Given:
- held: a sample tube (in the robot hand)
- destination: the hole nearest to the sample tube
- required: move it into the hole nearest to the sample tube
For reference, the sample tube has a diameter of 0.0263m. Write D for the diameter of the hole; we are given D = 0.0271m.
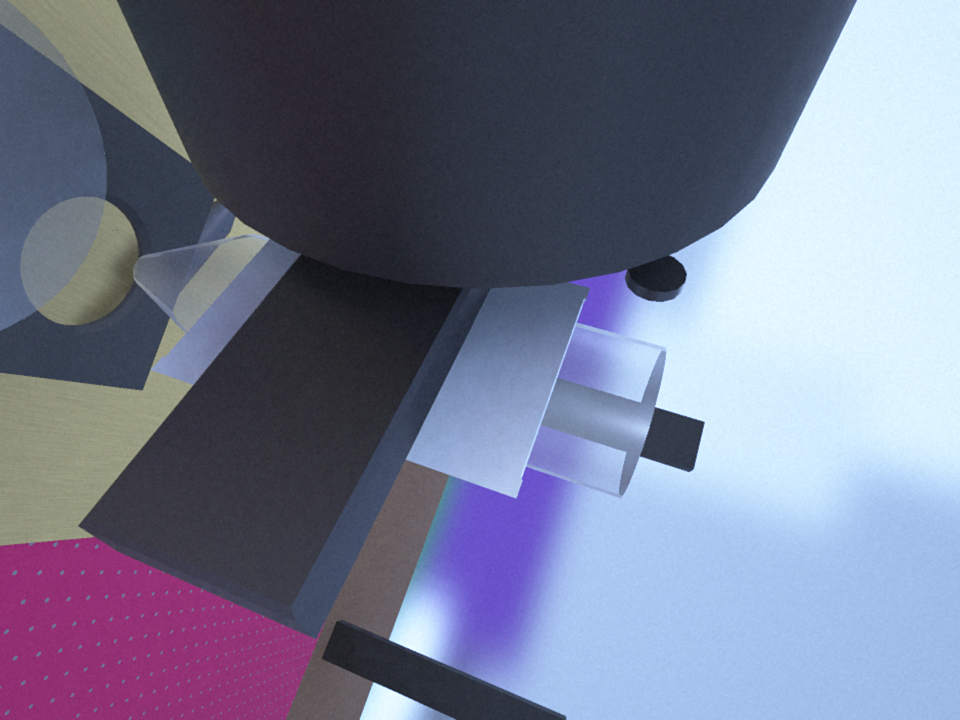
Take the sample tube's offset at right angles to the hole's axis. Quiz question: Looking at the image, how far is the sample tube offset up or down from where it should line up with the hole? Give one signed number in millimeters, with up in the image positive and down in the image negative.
+2 mm
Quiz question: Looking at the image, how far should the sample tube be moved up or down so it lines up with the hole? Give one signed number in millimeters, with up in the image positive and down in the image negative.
-2 mm
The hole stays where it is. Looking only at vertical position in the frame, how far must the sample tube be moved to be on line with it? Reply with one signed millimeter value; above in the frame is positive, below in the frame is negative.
-2 mm
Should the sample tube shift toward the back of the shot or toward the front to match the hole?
Toward the front
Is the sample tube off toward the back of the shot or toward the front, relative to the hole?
Toward the back
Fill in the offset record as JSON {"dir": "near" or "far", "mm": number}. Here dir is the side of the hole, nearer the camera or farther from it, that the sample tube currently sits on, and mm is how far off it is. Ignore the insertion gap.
{"dir": "far", "mm": 2}
